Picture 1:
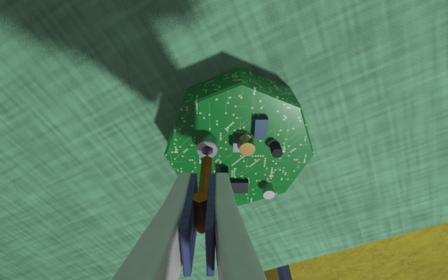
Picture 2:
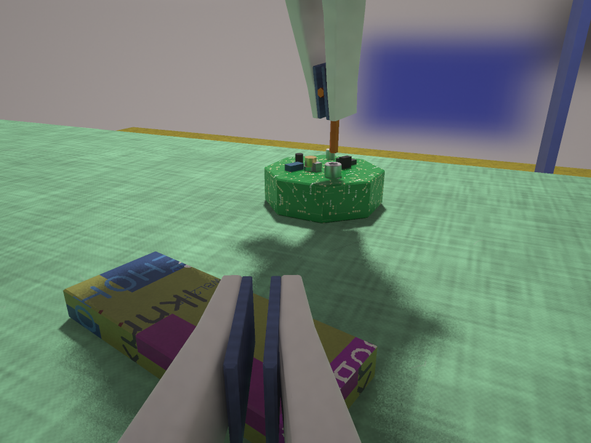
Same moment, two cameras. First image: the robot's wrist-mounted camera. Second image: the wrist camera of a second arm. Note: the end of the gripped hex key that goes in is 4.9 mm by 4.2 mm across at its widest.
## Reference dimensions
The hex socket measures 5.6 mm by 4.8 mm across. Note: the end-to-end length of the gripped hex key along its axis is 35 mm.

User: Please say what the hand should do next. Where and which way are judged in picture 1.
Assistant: It's lined up and straight, so push it straight in.
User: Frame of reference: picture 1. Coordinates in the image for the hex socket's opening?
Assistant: [207, 150]
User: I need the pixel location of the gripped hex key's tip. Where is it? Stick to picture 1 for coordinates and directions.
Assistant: [207, 159]
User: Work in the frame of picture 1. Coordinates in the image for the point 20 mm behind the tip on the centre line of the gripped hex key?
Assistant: [204, 194]
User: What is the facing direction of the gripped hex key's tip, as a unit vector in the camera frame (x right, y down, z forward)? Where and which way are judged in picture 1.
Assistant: [-0.01, -0.55, 0.84]
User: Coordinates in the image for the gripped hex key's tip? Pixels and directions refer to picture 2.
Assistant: [333, 152]
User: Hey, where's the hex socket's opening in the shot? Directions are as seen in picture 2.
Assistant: [333, 163]
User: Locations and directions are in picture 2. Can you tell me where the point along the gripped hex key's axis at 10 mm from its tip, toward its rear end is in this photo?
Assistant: [334, 134]
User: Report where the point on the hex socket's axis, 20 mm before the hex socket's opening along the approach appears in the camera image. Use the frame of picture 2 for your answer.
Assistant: [334, 127]
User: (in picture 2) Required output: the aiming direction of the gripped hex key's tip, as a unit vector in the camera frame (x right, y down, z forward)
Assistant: [-0.01, 0.93, 0.37]
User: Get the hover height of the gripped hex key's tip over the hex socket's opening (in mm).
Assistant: 6.2
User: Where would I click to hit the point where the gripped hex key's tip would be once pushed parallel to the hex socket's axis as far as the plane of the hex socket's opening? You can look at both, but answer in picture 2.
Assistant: [333, 163]
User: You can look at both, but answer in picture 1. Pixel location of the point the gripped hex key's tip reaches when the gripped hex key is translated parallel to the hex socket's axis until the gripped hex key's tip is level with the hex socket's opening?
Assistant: [207, 151]
